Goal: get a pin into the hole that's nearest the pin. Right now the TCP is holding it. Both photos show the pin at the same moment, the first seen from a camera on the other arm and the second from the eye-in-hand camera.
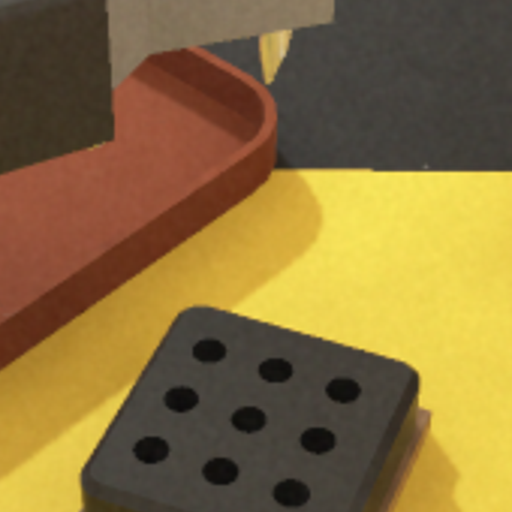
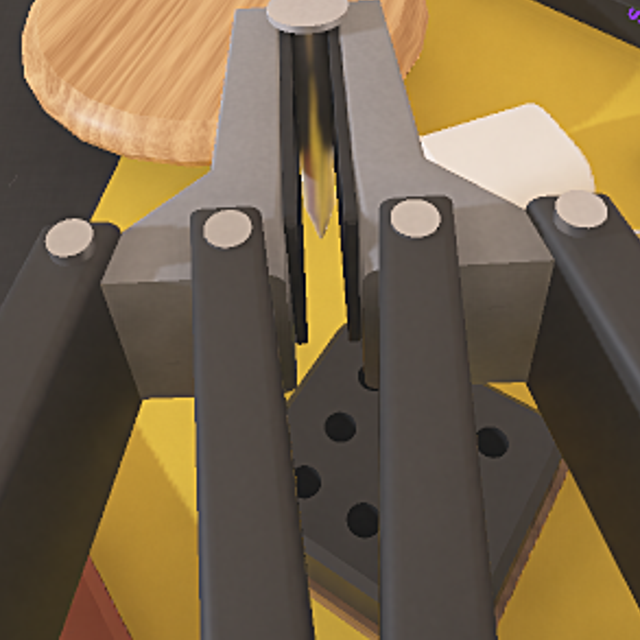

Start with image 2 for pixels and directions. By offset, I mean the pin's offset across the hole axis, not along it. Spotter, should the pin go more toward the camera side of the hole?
No

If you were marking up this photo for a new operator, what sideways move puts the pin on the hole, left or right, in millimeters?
Right, 1.3 mm

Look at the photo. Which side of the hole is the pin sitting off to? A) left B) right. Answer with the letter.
A

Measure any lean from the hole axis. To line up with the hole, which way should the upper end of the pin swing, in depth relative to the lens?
Toward the lens

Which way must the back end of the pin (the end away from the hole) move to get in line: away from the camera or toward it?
Toward it

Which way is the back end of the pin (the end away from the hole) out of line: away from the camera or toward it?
Away from the camera
